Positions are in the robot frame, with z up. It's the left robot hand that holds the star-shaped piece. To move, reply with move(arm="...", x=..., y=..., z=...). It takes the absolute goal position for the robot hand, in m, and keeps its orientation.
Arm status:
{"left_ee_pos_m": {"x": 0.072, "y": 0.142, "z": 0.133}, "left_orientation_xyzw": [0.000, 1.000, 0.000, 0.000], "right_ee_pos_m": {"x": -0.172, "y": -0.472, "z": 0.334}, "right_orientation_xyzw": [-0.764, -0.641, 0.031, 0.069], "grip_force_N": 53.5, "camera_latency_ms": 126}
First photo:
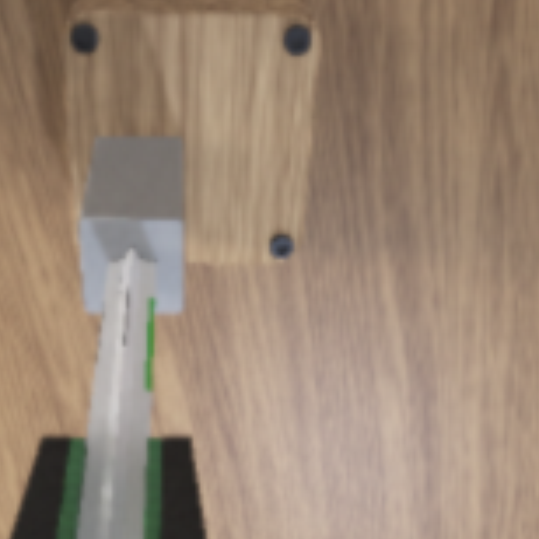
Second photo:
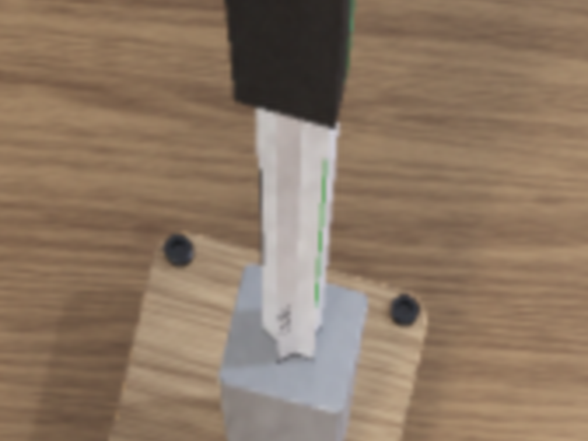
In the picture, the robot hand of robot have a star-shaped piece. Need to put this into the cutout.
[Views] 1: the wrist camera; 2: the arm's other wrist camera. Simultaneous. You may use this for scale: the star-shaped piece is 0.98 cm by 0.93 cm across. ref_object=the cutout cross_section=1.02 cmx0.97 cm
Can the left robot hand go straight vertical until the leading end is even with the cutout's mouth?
move(arm="left", x=0.072, y=0.142, z=0.133)

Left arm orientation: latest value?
[0.000, 1.000, 0.000, 0.000]

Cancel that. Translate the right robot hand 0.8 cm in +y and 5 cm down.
move(arm="right", x=-0.172, y=-0.464, z=0.284)
